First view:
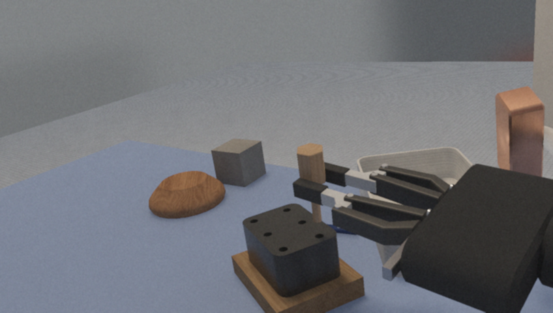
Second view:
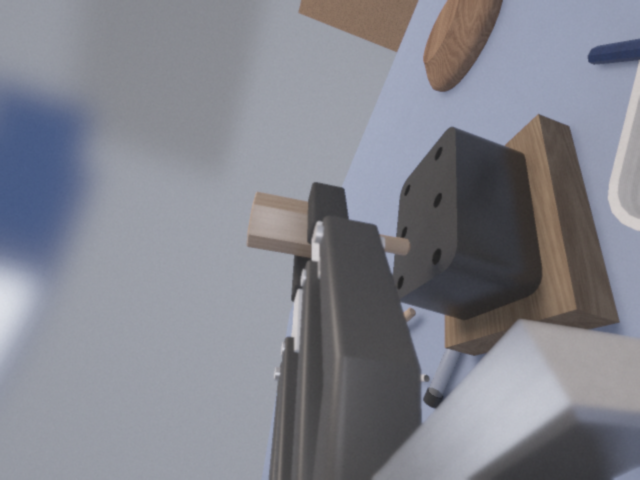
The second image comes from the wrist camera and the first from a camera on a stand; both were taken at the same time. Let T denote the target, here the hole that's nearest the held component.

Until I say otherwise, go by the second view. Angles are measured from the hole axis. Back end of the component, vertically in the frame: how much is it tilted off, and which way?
7°, down
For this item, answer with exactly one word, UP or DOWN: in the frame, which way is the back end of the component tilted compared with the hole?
DOWN
